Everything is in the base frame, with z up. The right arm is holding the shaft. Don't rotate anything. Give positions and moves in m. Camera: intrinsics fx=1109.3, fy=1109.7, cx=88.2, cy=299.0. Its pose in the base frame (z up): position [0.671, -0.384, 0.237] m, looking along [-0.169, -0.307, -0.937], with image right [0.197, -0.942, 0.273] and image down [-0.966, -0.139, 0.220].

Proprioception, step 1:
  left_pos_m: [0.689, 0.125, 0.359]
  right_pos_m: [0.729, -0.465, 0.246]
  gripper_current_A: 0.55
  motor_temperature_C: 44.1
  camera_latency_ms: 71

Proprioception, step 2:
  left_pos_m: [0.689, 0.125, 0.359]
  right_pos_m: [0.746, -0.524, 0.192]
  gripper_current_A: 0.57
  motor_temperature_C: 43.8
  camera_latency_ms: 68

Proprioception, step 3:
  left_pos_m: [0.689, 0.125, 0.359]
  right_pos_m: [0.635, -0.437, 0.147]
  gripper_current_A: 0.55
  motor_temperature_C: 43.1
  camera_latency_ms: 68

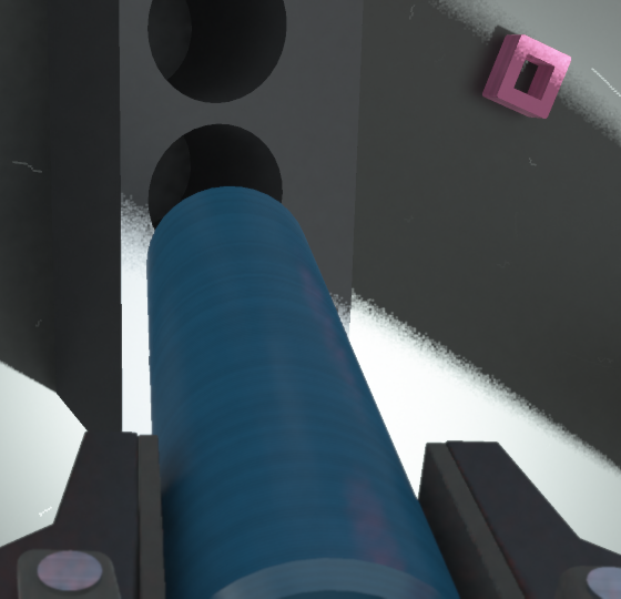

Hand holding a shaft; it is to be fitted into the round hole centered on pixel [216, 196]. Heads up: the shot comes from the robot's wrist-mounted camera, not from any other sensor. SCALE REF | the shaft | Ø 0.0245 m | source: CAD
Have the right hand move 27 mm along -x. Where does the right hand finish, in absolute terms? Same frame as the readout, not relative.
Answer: [0.608, -0.437, 0.147]
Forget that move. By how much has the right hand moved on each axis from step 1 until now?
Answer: [-0.094, 0.028, -0.099]
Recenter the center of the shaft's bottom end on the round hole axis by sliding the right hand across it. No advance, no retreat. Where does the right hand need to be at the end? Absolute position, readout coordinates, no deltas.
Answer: [0.642, -0.447, 0.147]
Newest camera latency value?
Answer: 68 ms
